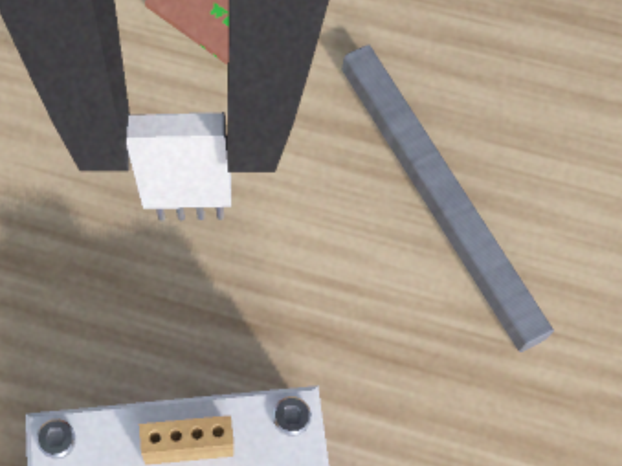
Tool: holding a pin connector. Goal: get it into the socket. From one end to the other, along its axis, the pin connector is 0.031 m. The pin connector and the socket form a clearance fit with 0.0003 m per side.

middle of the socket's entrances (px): (186, 434)
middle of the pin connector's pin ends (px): (191, 217)
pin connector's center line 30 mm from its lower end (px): (176, 129)
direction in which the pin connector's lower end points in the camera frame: [0.07, 0.39, 0.92]
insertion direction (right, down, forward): [0.01, 0.35, 0.94]
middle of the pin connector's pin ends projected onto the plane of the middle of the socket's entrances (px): (191, 218)
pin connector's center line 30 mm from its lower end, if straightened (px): (186, 137)
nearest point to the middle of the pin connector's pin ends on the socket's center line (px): (186, 433)

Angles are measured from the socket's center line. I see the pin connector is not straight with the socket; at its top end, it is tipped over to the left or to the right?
It is tipped to the left.

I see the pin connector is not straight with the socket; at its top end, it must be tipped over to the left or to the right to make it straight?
It must be tipped to the right.

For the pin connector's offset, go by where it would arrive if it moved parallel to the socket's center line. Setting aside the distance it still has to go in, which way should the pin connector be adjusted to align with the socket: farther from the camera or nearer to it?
Nearer

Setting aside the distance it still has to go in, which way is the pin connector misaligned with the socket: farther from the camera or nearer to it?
Farther

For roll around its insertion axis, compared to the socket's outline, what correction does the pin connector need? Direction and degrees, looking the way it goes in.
Counterclockwise 6°

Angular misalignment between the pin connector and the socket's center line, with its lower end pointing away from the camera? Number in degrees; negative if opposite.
-3

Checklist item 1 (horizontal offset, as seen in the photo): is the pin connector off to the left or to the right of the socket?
Right

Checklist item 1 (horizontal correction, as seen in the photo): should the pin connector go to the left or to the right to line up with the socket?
Left
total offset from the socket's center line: 39.0 mm
